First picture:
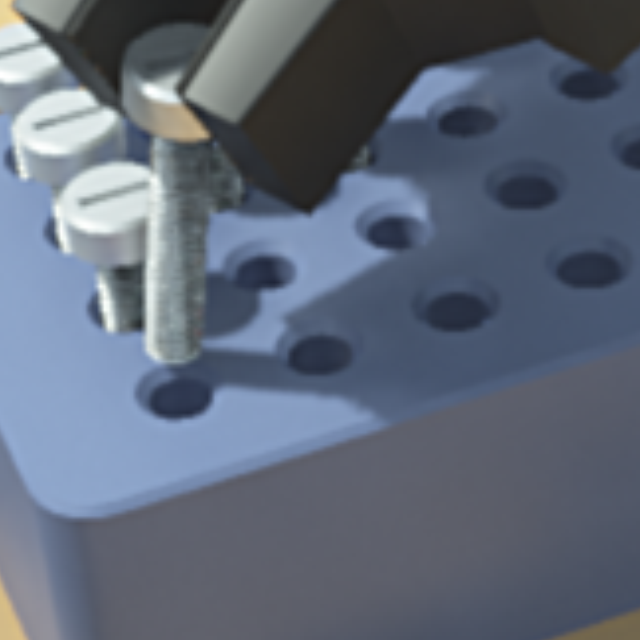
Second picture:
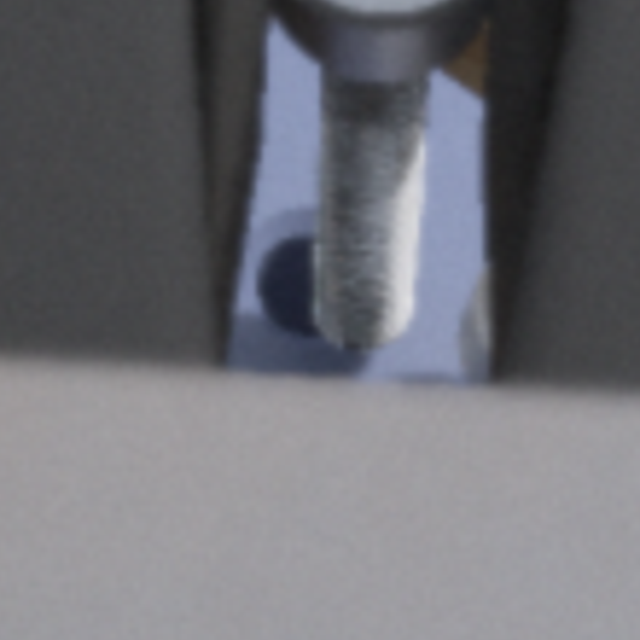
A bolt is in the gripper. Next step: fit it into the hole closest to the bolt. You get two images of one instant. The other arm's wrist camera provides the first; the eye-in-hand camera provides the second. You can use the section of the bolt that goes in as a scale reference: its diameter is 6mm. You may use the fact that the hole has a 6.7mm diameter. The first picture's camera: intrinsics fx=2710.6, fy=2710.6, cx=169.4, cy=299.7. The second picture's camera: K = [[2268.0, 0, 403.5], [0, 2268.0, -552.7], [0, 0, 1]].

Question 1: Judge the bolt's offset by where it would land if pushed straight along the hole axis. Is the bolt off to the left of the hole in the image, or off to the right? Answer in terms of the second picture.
It's off to the right.

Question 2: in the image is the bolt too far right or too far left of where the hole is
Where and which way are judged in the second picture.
too far right

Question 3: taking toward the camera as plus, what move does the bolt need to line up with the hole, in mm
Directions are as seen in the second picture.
-2.2 mm

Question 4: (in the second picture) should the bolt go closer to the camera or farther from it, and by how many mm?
farther from the camera, 2.2 mm

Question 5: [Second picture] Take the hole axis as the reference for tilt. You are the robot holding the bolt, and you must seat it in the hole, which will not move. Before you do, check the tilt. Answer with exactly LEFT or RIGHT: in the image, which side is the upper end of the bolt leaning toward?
LEFT

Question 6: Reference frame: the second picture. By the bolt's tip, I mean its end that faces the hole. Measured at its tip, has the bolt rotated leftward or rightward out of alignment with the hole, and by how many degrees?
Rightward, 9.1°
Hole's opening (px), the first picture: (179, 390)
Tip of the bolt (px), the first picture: (173, 345)
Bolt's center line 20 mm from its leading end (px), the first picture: (179, 198)
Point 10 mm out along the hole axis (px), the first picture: (169, 313)
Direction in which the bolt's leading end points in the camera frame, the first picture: [-0.03, 0.72, 0.70]
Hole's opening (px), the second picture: (311, 275)
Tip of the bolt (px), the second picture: (362, 308)
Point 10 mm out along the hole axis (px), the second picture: (342, 190)
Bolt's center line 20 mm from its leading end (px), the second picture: (373, 121)
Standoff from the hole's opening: 2.5 mm
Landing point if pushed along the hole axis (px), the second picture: (354, 328)
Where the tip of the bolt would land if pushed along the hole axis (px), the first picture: (176, 363)

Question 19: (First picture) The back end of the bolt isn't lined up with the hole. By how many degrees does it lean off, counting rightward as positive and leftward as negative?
+7.0°

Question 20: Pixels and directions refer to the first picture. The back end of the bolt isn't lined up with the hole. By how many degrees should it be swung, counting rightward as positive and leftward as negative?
-7.0°
